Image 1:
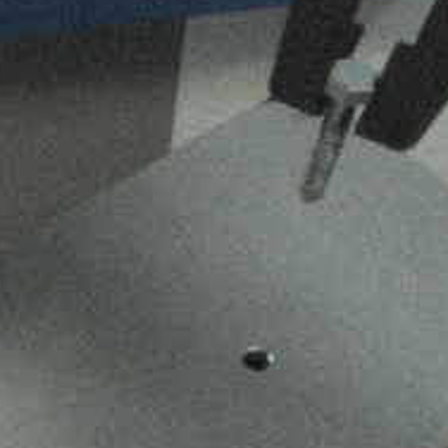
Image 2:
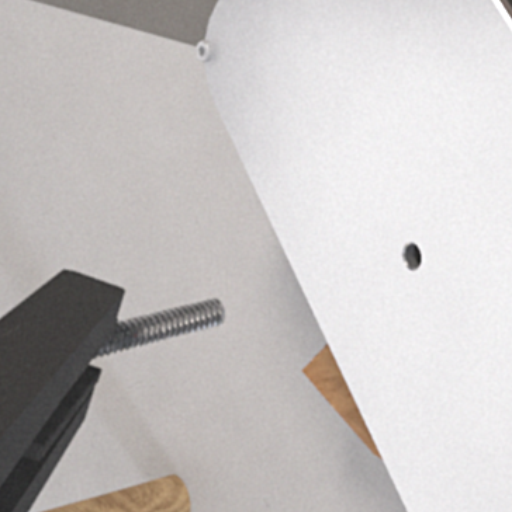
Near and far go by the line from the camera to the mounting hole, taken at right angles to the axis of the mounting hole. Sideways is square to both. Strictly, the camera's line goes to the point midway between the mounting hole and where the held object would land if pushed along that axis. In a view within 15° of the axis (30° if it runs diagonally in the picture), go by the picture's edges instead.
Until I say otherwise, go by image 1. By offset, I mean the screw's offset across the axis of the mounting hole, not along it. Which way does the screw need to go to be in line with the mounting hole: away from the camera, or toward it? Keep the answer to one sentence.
It needs to go toward the camera.

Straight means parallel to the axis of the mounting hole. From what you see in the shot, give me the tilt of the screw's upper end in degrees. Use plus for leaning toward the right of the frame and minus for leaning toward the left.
3°

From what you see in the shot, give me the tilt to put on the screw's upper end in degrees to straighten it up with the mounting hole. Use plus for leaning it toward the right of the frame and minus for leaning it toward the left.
-3°

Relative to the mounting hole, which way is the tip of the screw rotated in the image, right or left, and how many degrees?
Left, 3 degrees

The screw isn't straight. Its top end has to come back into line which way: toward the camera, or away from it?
away

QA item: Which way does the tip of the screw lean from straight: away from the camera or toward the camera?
The tip leans 3° away from the camera.
